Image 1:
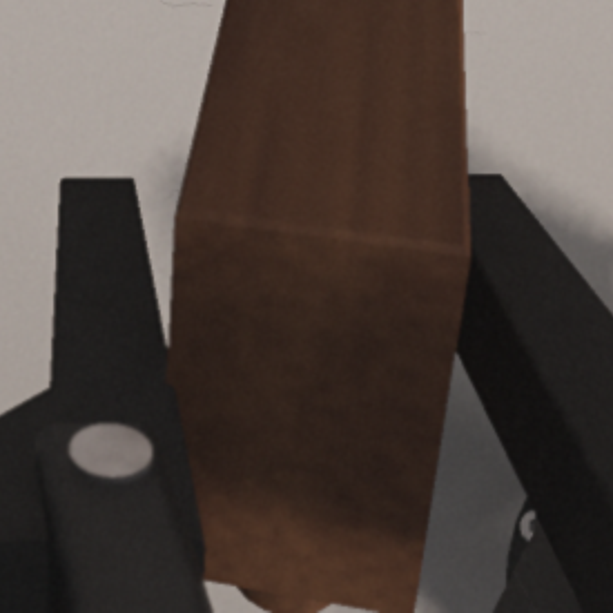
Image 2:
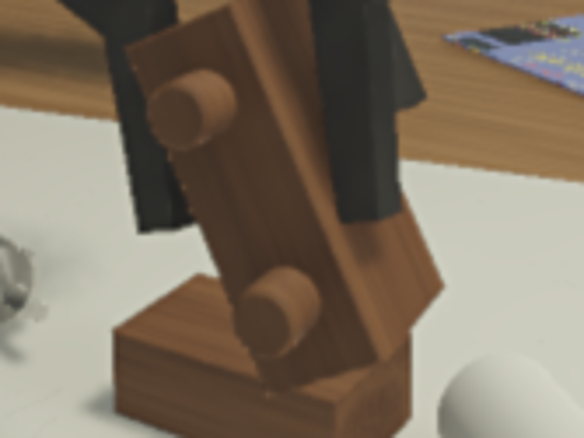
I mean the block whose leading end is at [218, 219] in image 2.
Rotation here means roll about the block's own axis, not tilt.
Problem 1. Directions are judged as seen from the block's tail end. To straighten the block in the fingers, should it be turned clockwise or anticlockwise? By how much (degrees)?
14.4° anticlockwise

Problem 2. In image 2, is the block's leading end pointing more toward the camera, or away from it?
Toward

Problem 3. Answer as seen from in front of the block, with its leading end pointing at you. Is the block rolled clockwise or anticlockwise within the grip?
Anticlockwise
